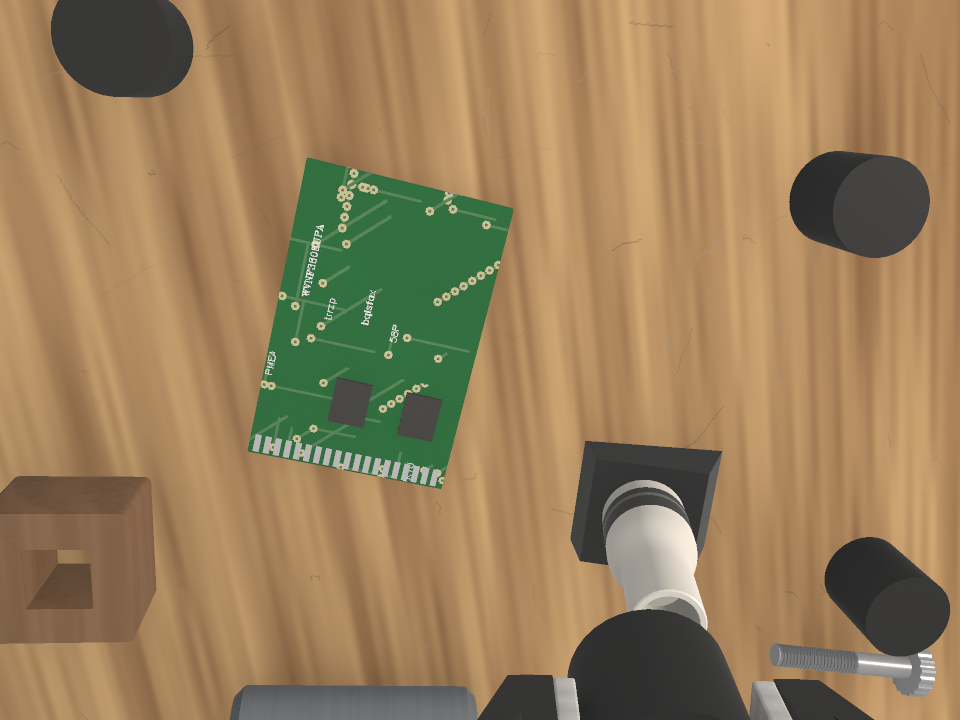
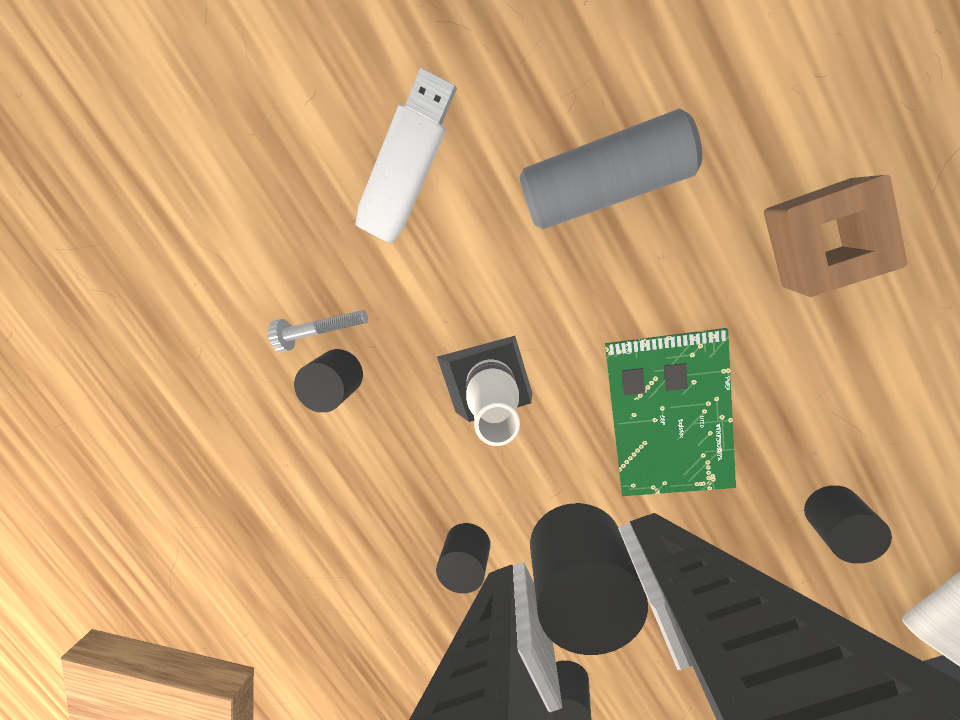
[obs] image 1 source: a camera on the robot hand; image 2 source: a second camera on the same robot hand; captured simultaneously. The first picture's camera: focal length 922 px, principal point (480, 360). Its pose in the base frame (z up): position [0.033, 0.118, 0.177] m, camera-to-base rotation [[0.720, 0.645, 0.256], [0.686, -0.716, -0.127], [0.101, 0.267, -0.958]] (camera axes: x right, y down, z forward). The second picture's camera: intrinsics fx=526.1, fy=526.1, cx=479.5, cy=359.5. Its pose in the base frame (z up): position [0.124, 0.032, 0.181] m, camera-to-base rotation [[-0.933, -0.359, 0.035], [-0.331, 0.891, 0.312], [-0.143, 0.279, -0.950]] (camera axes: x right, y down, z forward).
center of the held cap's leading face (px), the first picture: (646, 679)
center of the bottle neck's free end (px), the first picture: (668, 625)
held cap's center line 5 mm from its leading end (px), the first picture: (653, 706)
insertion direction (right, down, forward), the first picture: [0.07, -0.25, 0.97]
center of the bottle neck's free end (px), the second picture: (497, 424)
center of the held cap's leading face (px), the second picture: (575, 543)
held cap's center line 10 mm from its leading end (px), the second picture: (583, 575)
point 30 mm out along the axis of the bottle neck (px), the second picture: (505, 475)
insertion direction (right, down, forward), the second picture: [-0.03, -0.23, 0.97]
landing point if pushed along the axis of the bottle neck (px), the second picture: (546, 462)
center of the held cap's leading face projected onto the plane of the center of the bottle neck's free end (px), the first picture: (621, 533)
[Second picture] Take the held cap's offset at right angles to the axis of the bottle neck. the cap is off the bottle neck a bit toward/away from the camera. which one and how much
away, 14.0 mm
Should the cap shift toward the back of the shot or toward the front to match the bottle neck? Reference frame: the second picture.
Toward the front
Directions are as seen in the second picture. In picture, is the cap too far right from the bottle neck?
Yes
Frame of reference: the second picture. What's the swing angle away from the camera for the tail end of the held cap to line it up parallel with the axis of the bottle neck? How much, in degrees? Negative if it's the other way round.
0
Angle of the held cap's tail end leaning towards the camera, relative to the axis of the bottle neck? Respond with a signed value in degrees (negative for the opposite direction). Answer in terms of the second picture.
0
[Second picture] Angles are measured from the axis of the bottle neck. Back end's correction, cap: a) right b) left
a
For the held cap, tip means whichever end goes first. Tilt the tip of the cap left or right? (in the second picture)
Left
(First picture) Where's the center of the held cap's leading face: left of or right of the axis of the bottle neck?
left
